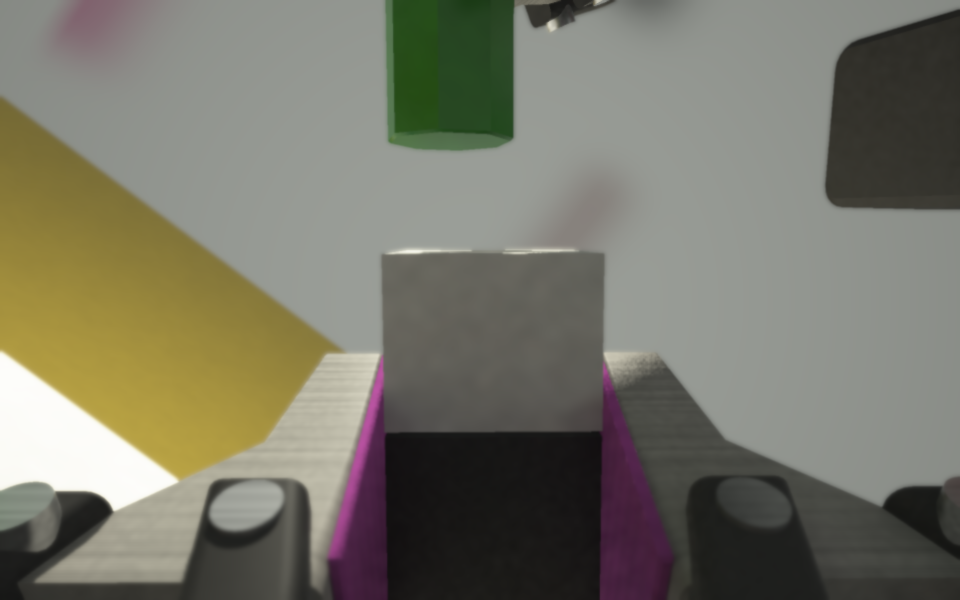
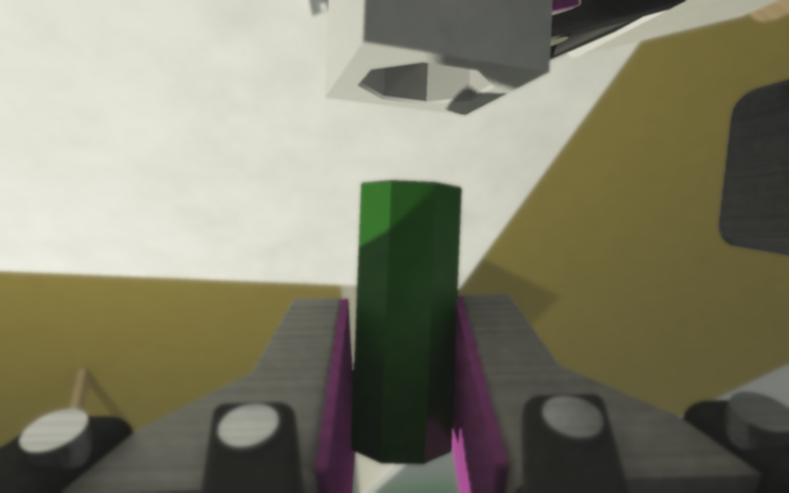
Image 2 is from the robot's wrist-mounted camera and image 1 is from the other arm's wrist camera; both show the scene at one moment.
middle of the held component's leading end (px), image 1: [450, 142]
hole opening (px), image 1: [490, 251]
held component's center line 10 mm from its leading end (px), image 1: [449, 44]
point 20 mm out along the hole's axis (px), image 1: [490, 59]
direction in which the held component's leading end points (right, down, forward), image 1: [0.00, 1.00, 0.10]
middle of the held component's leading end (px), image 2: [410, 186]
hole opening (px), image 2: [425, 86]
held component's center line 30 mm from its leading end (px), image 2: [401, 420]
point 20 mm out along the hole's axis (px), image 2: [418, 253]
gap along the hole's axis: 11.5 mm
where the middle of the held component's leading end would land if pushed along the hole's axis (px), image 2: [413, 95]
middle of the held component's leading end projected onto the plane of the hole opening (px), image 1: [451, 251]

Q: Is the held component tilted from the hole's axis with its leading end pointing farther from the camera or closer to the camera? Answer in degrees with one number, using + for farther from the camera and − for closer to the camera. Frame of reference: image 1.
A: 0.0

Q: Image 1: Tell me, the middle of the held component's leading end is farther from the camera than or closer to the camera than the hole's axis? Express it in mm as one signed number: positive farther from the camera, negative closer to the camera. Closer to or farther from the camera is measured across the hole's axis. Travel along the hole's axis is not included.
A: -0.1

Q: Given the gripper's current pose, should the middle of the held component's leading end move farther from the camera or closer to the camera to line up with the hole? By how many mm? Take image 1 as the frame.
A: farther, 0.1 mm
